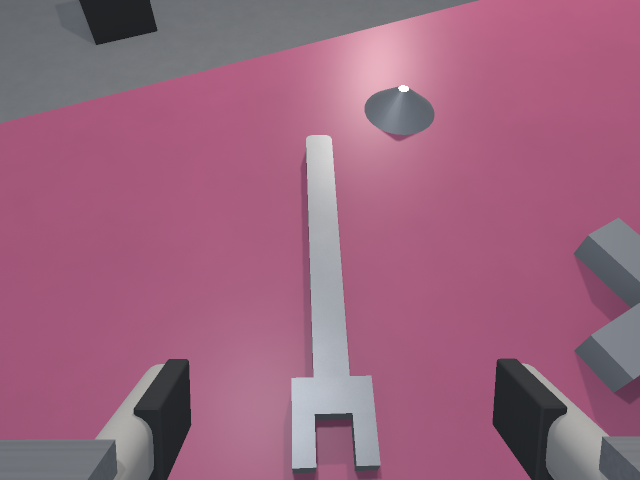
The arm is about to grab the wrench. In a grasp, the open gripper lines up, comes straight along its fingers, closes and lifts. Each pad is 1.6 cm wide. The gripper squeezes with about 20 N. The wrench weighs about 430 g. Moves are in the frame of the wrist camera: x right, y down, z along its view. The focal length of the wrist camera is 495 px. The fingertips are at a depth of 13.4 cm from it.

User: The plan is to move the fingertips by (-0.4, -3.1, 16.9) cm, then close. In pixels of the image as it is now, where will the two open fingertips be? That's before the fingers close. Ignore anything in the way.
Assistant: (257, 256) and (391, 257)

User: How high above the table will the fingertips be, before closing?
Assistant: 1.0 cm

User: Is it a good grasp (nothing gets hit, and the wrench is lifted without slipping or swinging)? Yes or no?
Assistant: Yes
